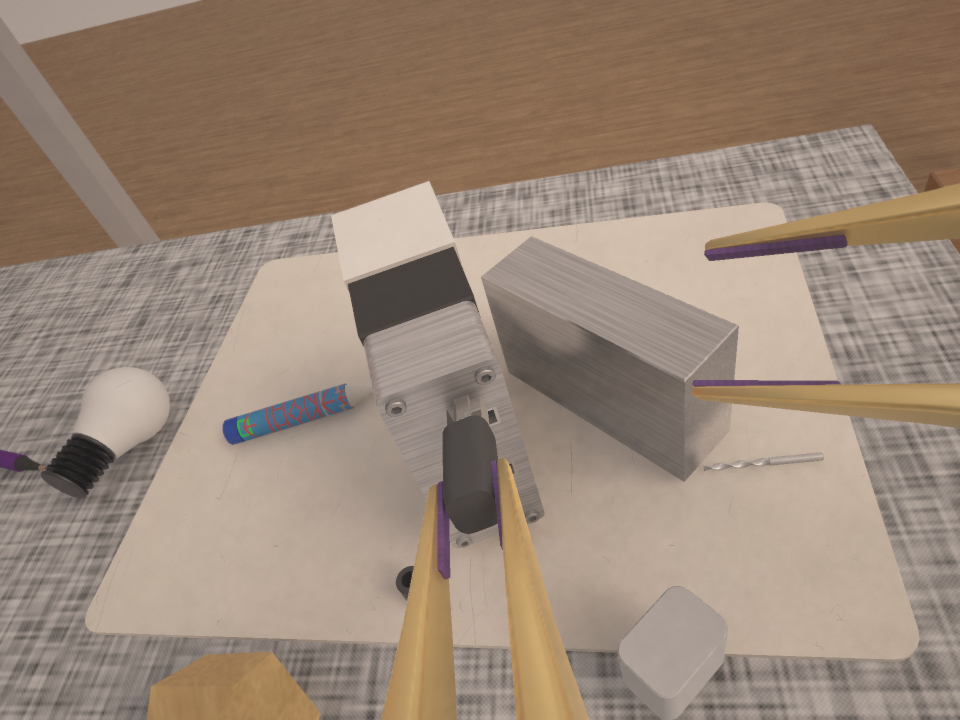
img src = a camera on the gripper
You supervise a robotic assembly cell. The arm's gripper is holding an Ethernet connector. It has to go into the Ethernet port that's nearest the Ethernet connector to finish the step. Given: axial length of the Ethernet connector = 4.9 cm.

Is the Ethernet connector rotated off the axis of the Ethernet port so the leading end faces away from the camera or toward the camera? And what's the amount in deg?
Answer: Away, 17°
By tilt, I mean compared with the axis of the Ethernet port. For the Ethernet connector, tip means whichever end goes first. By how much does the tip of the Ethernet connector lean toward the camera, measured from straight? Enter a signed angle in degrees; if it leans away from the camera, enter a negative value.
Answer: -17°
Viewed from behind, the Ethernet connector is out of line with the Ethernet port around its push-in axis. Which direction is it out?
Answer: Counterclockwise
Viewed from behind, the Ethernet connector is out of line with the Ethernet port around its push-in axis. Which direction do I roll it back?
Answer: Clockwise
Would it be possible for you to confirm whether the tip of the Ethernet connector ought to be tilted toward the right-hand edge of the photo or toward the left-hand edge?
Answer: It ought to be tilted toward the left-hand edge.
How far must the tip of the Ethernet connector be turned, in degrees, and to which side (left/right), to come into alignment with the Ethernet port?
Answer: 8 degrees, left
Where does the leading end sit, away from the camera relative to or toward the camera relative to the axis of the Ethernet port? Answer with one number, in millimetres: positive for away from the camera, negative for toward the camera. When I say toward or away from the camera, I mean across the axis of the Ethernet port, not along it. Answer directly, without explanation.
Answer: -9.9
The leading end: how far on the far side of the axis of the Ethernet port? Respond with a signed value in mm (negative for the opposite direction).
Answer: -9.9
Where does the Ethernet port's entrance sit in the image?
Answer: (478, 421)
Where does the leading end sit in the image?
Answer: (467, 409)
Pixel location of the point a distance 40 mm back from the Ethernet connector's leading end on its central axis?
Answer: (472, 489)
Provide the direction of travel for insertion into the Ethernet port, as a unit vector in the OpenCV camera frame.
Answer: [-0.26, -0.67, 0.69]
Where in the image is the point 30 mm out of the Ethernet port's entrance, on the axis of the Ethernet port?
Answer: (503, 493)
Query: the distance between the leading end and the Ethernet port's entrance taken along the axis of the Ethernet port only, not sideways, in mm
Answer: 2.0 mm
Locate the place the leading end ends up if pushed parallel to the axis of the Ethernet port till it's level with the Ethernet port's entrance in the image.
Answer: (465, 405)
